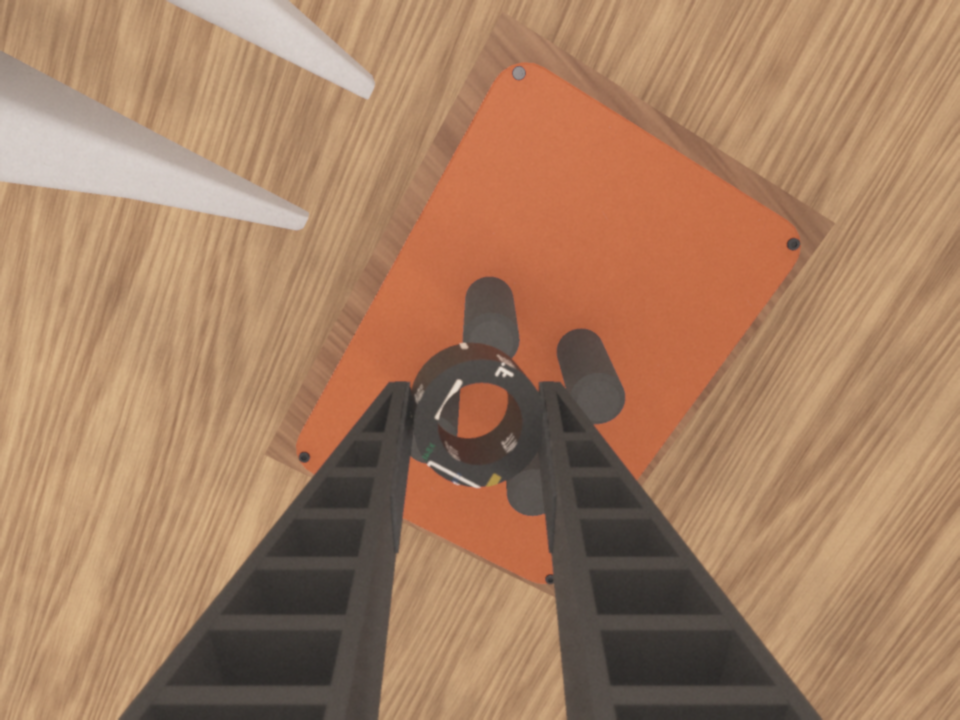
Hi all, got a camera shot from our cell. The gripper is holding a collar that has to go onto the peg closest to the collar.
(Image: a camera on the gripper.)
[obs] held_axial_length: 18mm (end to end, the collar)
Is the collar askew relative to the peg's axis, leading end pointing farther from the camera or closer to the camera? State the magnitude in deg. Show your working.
Leading end at [469, 401]
10 mm back along its center line: [475, 413]
If it were straight, that would be at [469, 419]
The difference has a component of 5.4 px closer to the camera
At about 4.16 px/mm, that's 5.4 / 4.16 = 1.3 mm
Its tail end leans asin(1.3 / 10) = 7° that way, so its leading end points farther from the camera
Answer: farther, 7°

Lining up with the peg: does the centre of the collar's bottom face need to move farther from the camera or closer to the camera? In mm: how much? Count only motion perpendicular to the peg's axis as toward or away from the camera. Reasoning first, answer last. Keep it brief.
Leading end at [469, 401], peg at [491, 342]
Gap along the axis ≈ 47.9 mm
Pushed straight on, it lands at [471, 336]
Its miss has a component of 6.6 px closer to the camera
Scale that way ≈ 3.26 px/mm
Offset = 6.6 / 3.26 = 2.0 mm
Answer: farther, 2.0 mm

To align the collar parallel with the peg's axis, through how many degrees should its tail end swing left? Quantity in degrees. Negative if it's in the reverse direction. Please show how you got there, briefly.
Leading end at [469, 401]
10 mm back along its center line: [475, 413]
If it were straight, that would be at [469, 419]
The difference has a component of 6.2 px right
At about 4.55 px/mm, that's 6.2 / 4.55 = 1.4 mm
Its tail end leans asin(1.4 / 10) = 8° that way, so its leading end points left
Answer: +8
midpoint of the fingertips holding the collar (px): [474, 408]
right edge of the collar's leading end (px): [528, 398]
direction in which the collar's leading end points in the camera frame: [-0.14, -0.21, 0.97]
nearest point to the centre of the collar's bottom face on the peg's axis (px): [493, 409]
